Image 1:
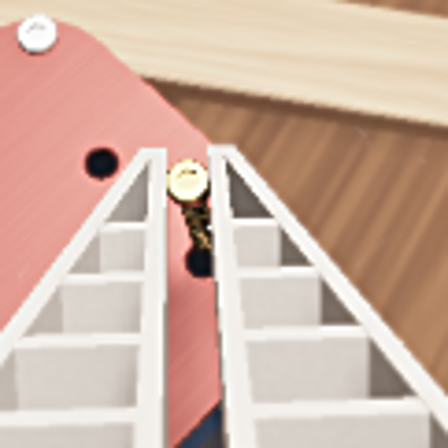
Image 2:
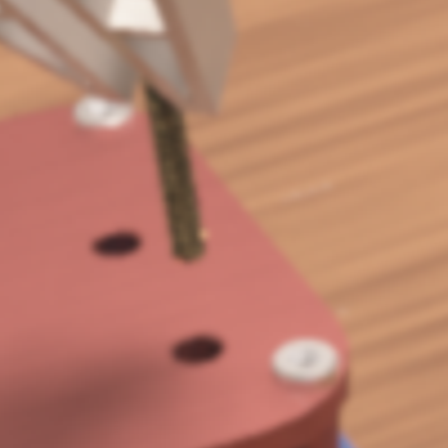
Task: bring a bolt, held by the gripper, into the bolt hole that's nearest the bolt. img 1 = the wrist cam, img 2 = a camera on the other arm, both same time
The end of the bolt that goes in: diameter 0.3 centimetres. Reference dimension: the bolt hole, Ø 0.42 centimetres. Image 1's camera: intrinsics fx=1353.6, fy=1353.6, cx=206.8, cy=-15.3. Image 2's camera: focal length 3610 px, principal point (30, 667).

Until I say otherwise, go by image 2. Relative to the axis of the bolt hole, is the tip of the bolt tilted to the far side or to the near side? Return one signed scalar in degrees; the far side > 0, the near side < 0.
-2
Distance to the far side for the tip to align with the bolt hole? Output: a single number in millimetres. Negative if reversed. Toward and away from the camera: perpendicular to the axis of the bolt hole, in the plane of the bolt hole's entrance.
0.0
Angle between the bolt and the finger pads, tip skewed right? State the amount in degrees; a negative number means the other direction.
4
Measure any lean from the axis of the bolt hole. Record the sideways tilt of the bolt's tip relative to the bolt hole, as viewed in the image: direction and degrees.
Right, 4°
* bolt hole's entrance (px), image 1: (202, 260)
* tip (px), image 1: (202, 239)
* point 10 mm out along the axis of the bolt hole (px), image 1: (202, 237)
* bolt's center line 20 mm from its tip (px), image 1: (188, 184)
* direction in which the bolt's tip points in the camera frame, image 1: [0.07, 0.45, 0.89]
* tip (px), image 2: (189, 254)
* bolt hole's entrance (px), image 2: (197, 348)
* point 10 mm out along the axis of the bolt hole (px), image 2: (188, 244)
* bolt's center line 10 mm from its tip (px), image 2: (171, 146)
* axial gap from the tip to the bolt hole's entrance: 9.1 mm
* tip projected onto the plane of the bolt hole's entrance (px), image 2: (197, 348)
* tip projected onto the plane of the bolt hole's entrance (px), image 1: (202, 260)
